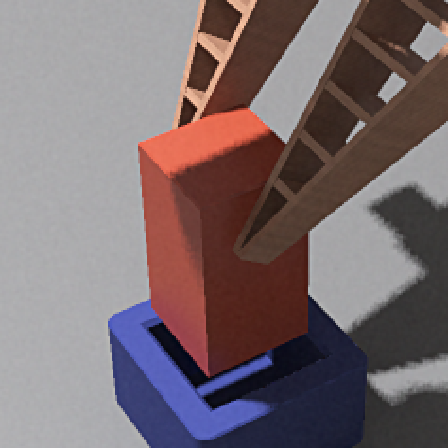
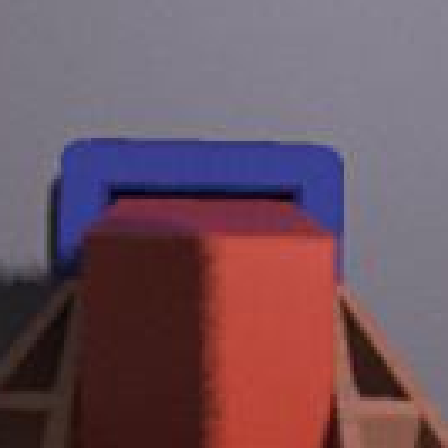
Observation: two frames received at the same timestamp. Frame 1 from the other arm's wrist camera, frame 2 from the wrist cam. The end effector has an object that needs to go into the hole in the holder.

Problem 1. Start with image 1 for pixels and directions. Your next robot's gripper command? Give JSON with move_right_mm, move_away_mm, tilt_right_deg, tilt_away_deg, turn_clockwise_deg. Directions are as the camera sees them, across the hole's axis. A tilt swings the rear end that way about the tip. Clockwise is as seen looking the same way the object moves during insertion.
{"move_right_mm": 1.2, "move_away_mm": -0.1, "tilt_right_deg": 0, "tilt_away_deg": 0, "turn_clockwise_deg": 0}
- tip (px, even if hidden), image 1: (228, 321)
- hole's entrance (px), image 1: (235, 339)
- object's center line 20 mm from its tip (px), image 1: (226, 243)
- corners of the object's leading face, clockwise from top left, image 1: (154, 309), (246, 269), (304, 333), (209, 377)
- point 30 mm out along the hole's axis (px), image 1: (231, 222)
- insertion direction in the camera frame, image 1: [0.03, 0.76, 0.65]
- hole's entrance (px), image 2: (199, 287)
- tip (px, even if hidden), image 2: (204, 285)
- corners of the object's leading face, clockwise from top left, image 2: (124, 201), (287, 204), (285, 371), (119, 368)
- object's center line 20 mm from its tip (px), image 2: (205, 316)
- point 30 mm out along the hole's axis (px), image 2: (199, 336)
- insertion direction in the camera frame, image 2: [-0.03, 0.09, 1.00]
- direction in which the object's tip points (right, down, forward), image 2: [-0.03, 0.09, 1.00]
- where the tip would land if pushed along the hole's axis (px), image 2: (204, 279)
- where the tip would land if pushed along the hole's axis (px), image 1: (229, 339)
